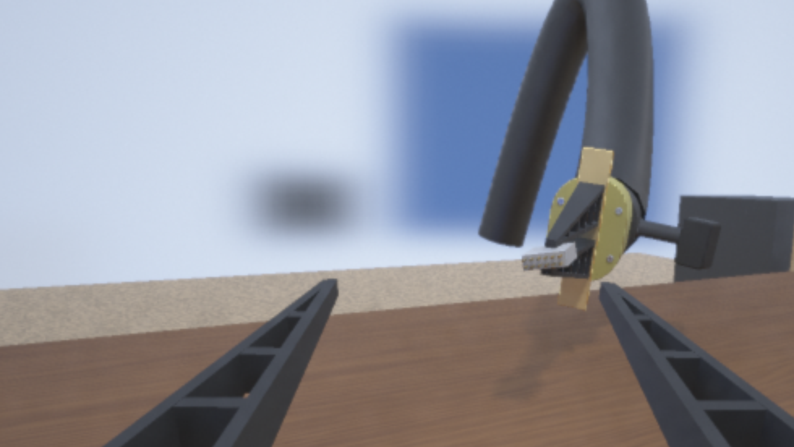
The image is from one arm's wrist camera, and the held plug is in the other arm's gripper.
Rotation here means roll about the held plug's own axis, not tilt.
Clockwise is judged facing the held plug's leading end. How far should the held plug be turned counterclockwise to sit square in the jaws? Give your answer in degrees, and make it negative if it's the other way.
-17
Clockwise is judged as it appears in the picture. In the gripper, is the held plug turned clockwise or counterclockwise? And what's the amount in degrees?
17 degrees counterclockwise
